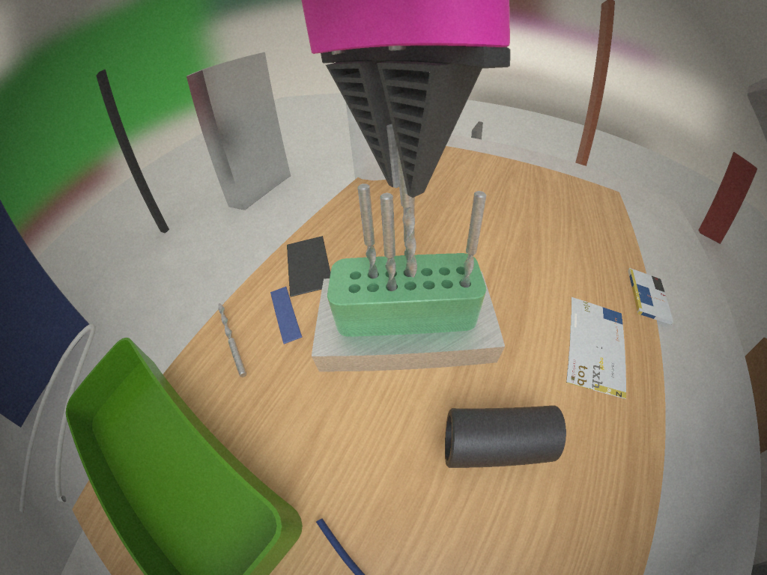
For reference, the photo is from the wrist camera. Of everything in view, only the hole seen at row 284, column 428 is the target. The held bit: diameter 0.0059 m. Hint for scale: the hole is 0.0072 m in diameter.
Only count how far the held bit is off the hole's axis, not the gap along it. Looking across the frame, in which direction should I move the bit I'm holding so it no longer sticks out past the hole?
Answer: To the right.
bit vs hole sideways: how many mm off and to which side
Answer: 9.9 mm, left
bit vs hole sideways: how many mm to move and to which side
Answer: 9.9 mm, right
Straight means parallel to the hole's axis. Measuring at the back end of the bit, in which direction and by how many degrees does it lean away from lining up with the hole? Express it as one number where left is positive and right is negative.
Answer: +3°
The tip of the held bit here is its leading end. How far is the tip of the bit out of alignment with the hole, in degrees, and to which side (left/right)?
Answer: 3 degrees, right
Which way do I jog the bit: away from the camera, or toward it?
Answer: away
